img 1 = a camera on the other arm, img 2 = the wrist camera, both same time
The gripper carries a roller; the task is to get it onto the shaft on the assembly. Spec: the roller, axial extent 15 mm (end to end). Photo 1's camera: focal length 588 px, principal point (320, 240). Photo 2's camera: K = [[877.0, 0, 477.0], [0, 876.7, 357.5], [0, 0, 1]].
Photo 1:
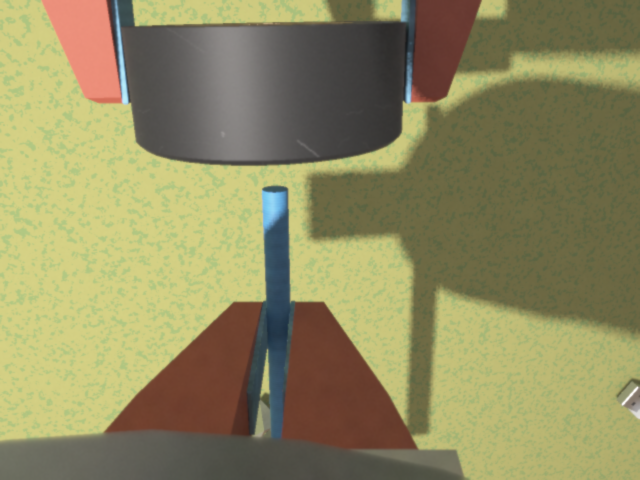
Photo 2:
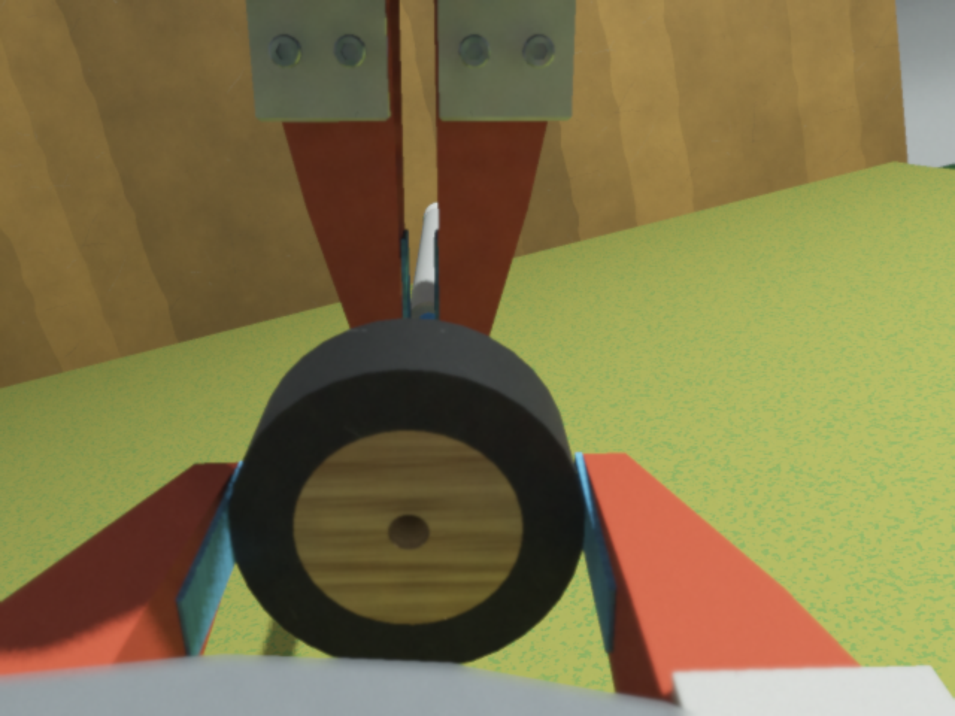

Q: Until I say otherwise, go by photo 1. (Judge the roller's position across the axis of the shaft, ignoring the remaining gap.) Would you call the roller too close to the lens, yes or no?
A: Yes
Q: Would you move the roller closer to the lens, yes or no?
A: No
